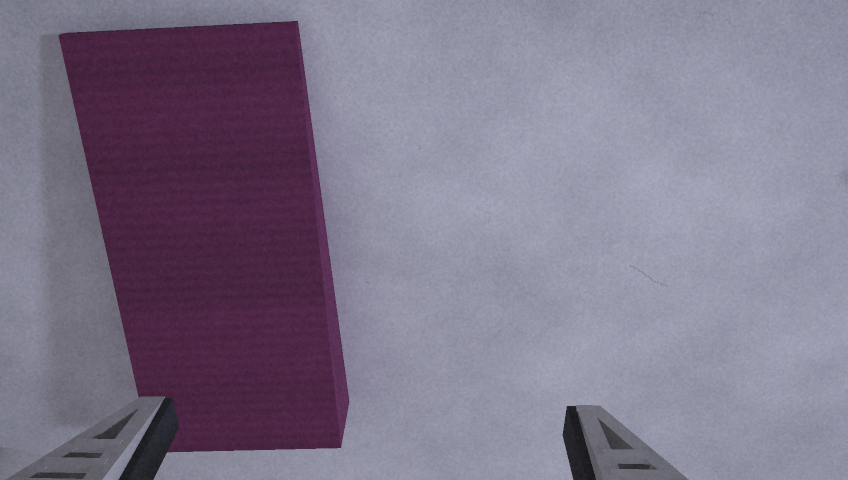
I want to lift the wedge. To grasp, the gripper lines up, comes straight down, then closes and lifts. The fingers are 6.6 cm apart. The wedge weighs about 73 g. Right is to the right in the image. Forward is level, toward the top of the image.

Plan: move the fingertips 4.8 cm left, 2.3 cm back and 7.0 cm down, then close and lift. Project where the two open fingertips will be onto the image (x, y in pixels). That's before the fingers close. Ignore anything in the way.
[114, 301] and [343, 305]

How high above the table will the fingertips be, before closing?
0.8 cm

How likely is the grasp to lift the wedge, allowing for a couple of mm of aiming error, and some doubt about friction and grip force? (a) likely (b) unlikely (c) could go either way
a
